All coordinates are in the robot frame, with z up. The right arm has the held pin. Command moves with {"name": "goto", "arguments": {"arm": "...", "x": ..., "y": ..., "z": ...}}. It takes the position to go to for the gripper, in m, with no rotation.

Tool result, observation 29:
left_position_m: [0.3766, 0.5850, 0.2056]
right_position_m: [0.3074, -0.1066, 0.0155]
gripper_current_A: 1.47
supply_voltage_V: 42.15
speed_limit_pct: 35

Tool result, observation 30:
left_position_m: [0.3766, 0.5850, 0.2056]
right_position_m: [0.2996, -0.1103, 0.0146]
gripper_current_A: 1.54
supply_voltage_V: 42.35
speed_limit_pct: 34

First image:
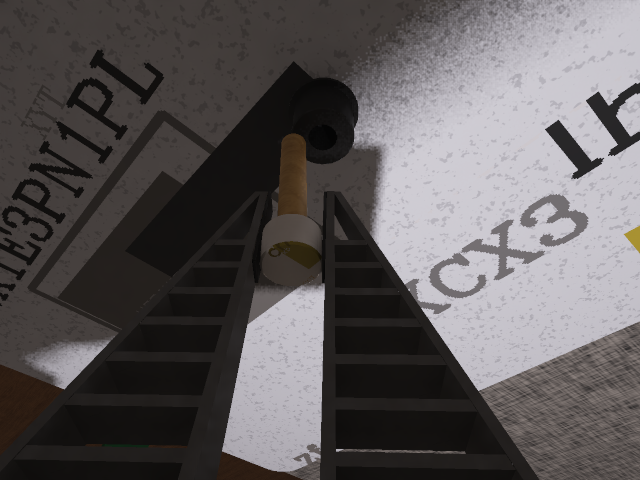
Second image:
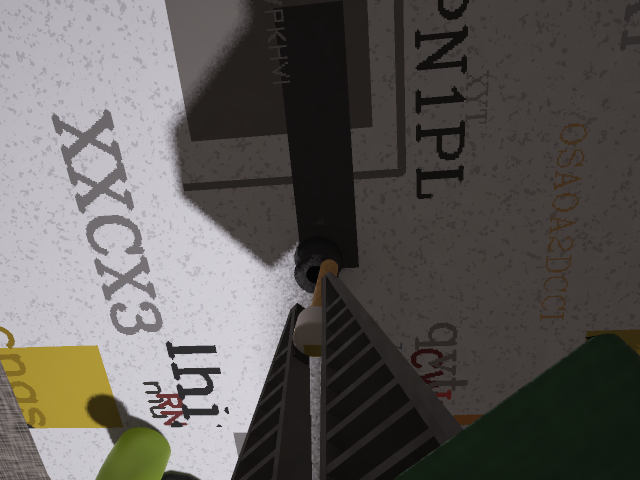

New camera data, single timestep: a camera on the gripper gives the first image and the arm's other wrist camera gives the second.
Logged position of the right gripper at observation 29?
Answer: [0.3074, -0.1066, 0.0155]
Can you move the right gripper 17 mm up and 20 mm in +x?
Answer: {"name": "goto", "arguments": {"arm": "right", "x": 0.3196, "y": -0.1103, "z": 0.0316}}
